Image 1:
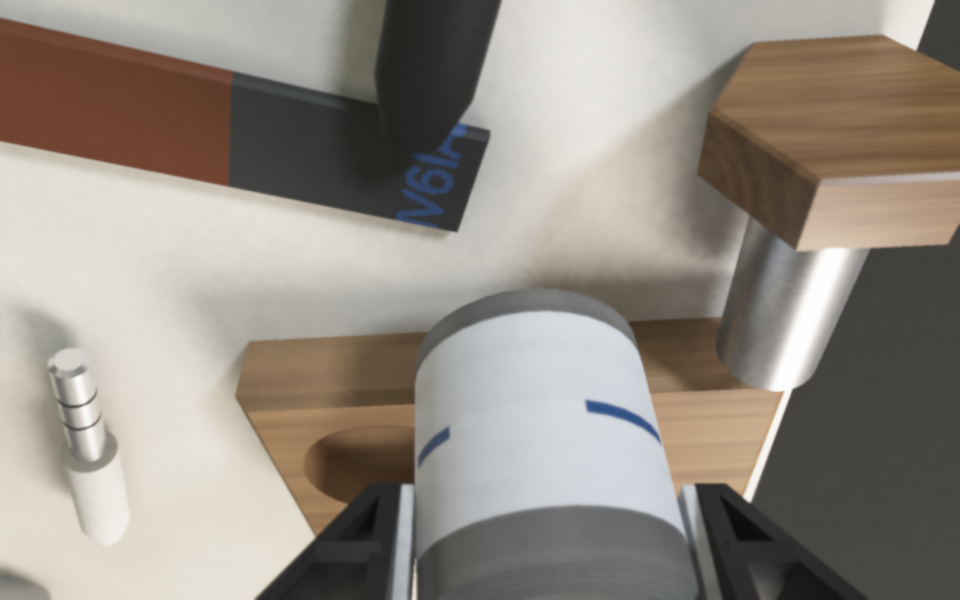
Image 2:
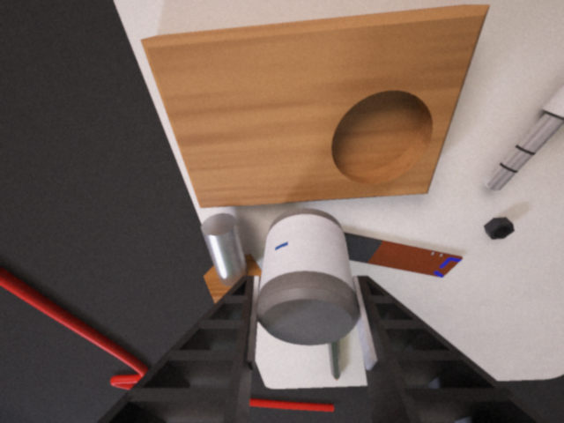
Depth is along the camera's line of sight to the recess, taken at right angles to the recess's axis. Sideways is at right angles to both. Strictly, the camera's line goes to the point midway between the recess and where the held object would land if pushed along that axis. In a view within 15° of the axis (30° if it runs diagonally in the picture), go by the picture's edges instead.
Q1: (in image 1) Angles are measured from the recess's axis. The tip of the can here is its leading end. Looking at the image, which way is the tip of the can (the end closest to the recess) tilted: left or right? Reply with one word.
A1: left
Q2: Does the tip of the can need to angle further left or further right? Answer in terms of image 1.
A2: Further right
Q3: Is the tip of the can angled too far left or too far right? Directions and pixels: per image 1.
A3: Too far left
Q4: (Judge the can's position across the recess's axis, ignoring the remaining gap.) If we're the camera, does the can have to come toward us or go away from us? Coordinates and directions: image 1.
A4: away from us
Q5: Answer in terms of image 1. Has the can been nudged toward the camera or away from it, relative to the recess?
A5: Toward it
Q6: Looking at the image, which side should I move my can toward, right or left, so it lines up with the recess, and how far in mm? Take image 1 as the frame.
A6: Left, 20.4 mm
